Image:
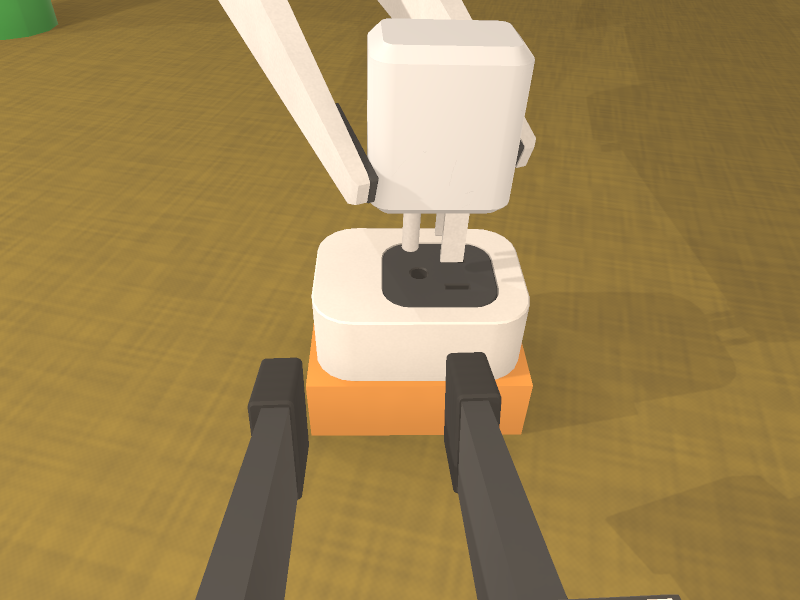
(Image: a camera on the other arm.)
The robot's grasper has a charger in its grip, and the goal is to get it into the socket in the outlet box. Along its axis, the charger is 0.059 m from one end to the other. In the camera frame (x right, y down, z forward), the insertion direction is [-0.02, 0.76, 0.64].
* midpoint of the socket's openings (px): [438, 272]
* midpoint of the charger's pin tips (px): [430, 248]
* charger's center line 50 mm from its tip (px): [446, 72]
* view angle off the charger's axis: 54.1 deg
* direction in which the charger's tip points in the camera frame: [-0.04, 0.75, 0.66]
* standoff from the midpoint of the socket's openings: 10.3 mm
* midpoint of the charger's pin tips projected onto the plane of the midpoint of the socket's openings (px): [428, 276]
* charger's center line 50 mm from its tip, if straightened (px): [442, 71]

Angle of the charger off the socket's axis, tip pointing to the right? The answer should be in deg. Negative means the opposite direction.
-1.1

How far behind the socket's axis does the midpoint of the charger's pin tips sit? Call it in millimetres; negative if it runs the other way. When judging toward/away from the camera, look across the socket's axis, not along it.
-2.0

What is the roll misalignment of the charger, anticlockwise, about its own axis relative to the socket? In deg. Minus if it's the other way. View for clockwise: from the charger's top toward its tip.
2.5

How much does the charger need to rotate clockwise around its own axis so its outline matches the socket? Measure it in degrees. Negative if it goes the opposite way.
2.5
